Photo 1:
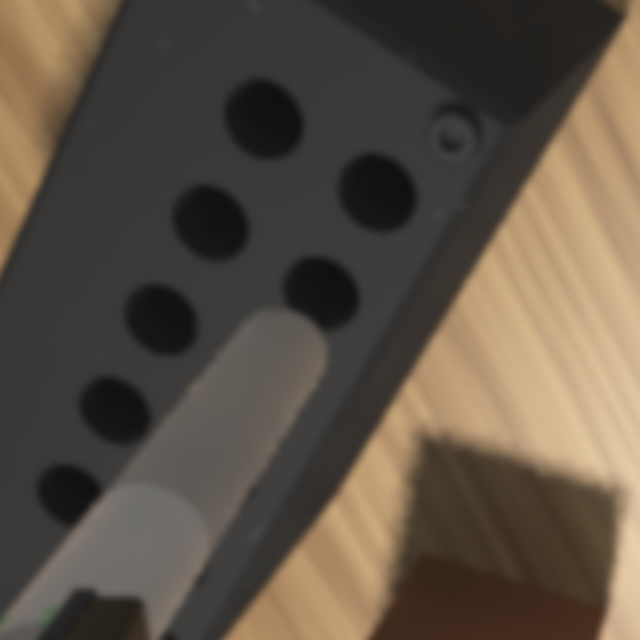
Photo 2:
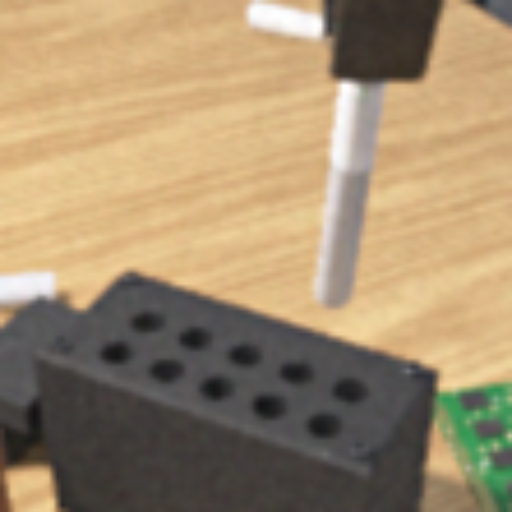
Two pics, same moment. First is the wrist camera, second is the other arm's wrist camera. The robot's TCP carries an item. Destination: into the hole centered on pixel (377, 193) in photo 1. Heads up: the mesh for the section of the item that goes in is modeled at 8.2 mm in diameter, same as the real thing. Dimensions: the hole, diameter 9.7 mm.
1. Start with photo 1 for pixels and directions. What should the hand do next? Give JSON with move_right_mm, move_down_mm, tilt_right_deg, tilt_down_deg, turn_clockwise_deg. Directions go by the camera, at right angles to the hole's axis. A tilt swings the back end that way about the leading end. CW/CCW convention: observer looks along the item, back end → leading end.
{"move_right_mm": -6.6, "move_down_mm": -0.9, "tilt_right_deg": -8, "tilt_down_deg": 2, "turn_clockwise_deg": 0}
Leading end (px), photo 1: (283, 348)
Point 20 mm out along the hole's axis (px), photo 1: (312, 249)
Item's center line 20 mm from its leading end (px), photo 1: (221, 436)
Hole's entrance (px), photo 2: (324, 425)
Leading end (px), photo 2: (333, 297)
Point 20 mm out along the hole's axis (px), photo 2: (328, 362)
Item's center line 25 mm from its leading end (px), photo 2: (346, 209)
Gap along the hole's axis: 44 mm
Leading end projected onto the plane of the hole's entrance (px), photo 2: (324, 443)
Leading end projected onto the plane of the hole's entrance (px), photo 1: (432, 203)
